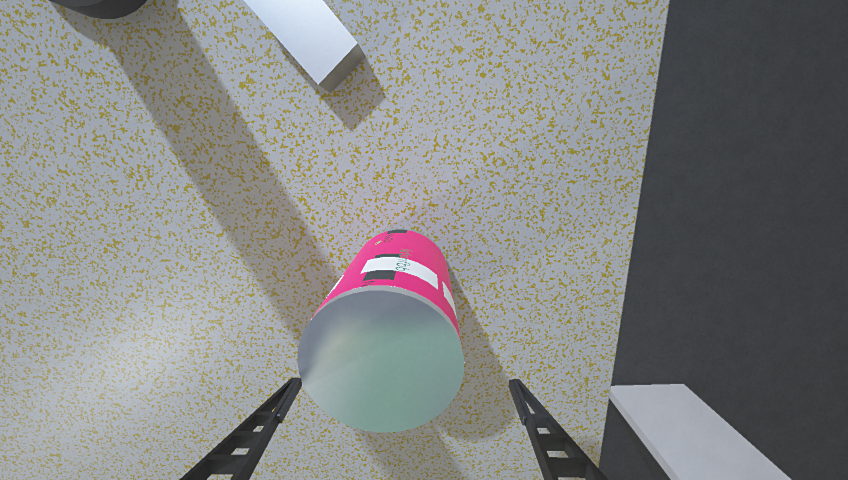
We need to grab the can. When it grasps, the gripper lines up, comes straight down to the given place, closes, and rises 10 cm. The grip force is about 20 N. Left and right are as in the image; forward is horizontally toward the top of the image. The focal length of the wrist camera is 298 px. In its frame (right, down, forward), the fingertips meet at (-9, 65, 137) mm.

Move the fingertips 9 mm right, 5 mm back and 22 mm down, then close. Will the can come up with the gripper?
No

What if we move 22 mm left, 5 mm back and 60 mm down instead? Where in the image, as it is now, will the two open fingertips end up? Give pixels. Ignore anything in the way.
(306, 321) and (450, 321)

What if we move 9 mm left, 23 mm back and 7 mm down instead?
(294, 408) and (482, 409)

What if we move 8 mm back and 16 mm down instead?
(315, 371) and (499, 372)

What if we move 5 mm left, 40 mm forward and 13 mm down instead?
(293, 290) and (496, 290)
